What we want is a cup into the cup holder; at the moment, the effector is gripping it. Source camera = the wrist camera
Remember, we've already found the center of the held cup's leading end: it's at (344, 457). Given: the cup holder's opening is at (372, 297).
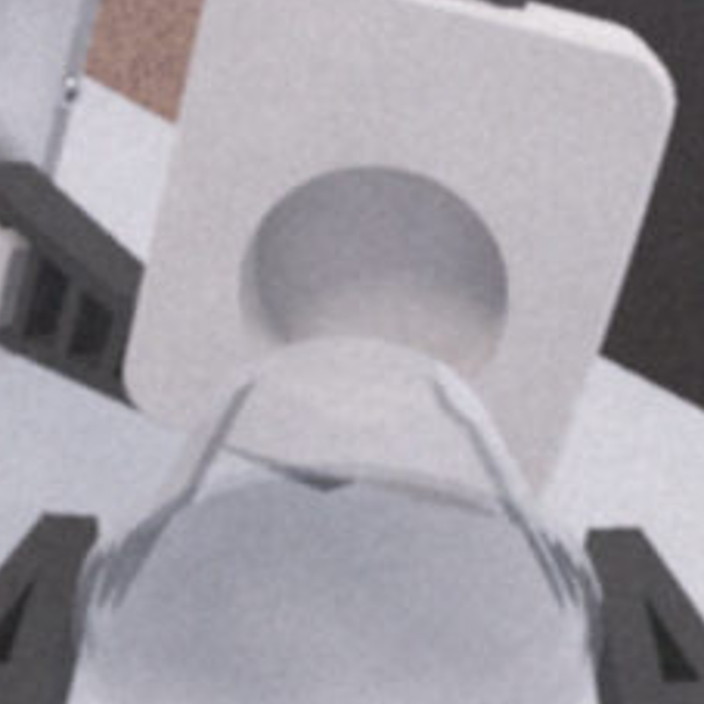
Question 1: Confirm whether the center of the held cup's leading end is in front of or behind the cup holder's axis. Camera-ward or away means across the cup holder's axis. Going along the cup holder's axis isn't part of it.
behind
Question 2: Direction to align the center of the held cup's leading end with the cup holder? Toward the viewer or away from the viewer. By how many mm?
toward, 6.0 mm
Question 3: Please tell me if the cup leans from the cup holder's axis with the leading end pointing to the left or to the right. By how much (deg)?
left, 8.3°
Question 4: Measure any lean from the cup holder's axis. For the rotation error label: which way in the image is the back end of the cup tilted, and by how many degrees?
Right, 8.3°
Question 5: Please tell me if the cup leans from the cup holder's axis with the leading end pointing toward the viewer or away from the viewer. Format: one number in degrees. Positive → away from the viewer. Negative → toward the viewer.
-11.9
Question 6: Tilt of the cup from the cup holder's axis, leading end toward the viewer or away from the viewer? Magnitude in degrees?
toward, 11.9°
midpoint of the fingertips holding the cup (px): (341, 549)
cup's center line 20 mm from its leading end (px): (337, 637)
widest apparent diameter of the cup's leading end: 298 px
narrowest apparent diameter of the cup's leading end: 223 px
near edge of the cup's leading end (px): (381, 340)
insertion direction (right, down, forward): [0.21, -0.16, 0.96]
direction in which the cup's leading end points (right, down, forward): [0.11, -0.38, 0.92]
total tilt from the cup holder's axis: 14.5°
